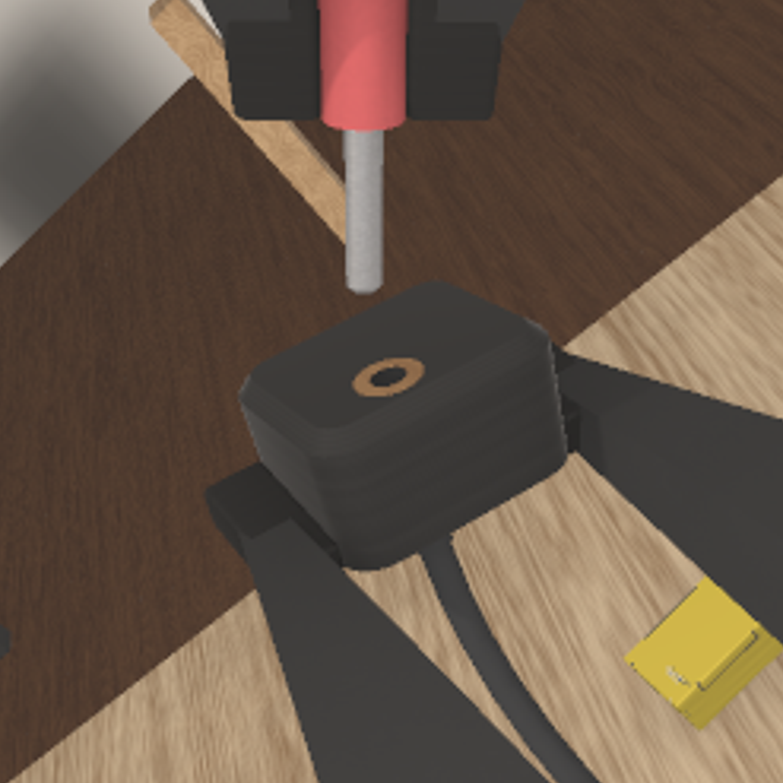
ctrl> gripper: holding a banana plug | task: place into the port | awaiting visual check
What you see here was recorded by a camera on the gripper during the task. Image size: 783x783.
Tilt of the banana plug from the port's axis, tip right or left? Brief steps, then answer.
Tip at x=364, y=289
20 mm back along its center line: x=363, y=98
If it were straight, that would be at x=315, y=105
The difference has a component of 48.3 px right
At about 9.87 px/mm, that's 48.3 / 9.87 = 4.9 mm
Its tail end leans asin(4.9 / 20) = 14° that way, so its tip points left
Answer: left
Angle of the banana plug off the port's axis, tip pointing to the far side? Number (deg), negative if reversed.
0
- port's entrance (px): x=388, y=377
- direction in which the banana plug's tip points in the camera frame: [-0.01, 0.77, 0.64]
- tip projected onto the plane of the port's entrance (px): x=387, y=377
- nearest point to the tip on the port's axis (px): x=365, y=288
